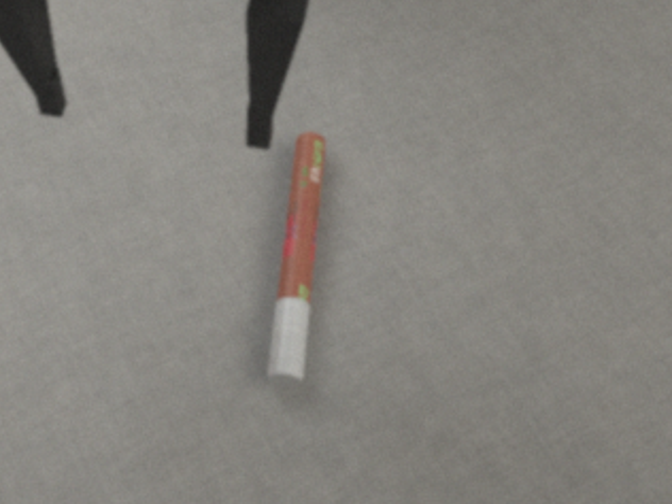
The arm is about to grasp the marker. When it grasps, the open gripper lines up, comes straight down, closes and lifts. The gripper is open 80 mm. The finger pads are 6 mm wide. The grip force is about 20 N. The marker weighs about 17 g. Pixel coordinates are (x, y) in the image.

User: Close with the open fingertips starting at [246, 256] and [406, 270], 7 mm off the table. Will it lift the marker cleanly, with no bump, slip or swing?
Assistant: Yes
